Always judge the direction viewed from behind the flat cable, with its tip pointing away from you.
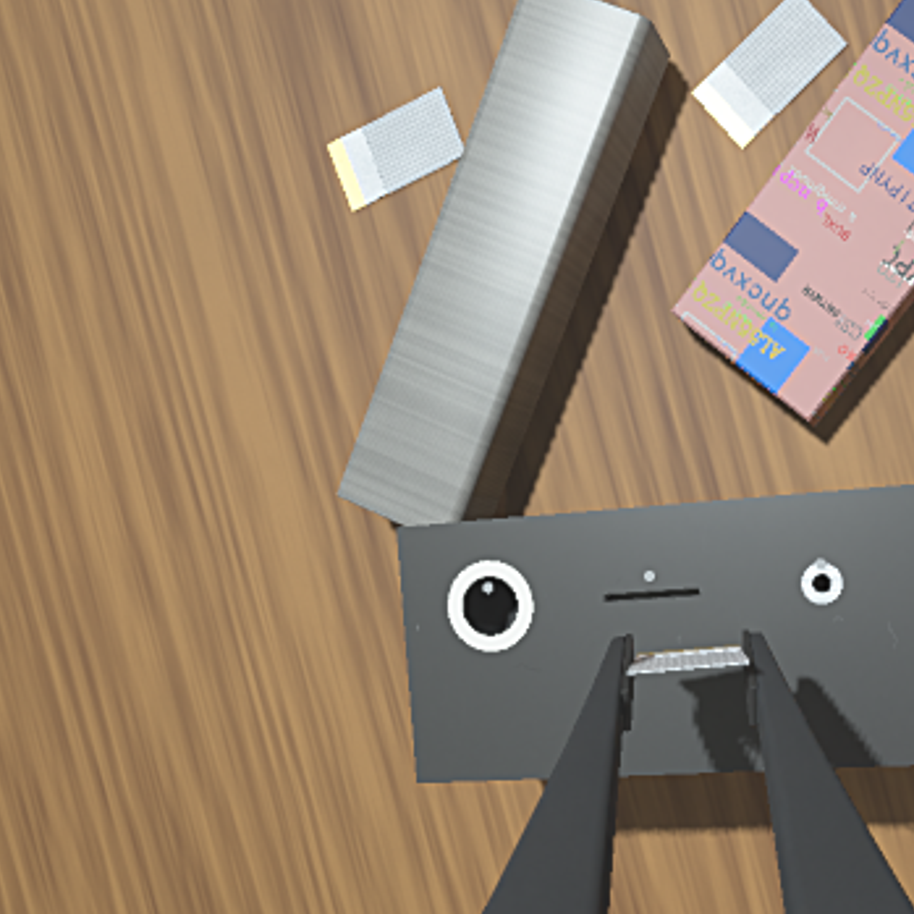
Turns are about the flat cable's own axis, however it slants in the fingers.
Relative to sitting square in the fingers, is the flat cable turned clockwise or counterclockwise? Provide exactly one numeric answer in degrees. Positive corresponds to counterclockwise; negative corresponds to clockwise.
3.0
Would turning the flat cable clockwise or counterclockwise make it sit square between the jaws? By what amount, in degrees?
Clockwise, 3.0°
